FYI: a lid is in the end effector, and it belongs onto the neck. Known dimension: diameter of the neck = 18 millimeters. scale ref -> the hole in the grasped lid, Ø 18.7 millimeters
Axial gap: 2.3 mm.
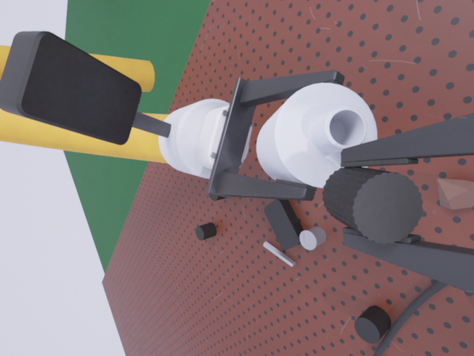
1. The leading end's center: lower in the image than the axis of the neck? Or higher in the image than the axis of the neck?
lower
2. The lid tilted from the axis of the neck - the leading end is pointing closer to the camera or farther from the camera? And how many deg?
1.3° farther
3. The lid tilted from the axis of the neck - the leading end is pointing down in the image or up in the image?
up
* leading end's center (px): [350, 194]
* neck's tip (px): [346, 127]
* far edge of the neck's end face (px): [367, 125]
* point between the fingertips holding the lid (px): [346, 196]
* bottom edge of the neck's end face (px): [349, 149]
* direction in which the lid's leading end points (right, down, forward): [-0.06, -0.10, 0.99]
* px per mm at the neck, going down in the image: 2.4
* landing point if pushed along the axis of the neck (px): [347, 193]
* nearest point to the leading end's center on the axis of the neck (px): [349, 126]
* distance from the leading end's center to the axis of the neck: 27 mm
